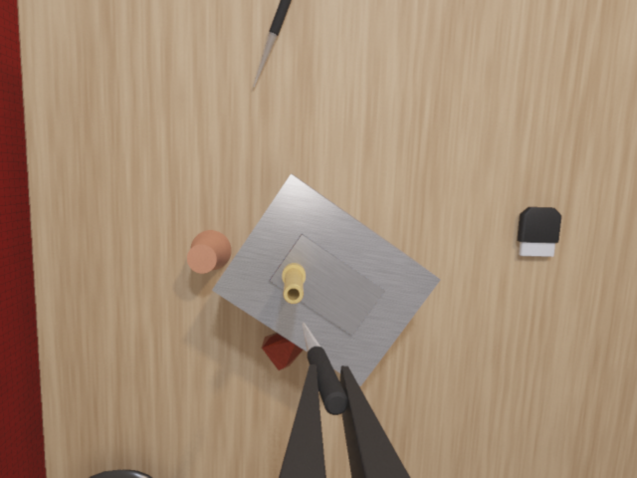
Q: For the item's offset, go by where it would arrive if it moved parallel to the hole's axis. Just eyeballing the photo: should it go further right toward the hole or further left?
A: It should go further left.

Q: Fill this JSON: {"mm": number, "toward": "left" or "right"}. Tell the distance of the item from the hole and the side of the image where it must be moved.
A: {"mm": 5, "toward": "left"}

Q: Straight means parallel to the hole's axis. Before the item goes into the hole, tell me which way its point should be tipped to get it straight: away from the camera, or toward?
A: Toward

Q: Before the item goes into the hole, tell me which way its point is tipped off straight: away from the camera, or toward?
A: Away

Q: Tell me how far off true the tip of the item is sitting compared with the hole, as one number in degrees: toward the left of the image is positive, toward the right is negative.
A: 6°

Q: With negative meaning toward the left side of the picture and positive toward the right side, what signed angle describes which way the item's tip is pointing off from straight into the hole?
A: -6°

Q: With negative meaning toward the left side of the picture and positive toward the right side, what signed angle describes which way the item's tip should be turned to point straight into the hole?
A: +6°

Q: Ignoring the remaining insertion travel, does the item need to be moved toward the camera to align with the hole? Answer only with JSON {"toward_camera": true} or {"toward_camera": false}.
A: {"toward_camera": true}

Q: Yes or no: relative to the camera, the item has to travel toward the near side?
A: Yes

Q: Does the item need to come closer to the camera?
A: Yes.
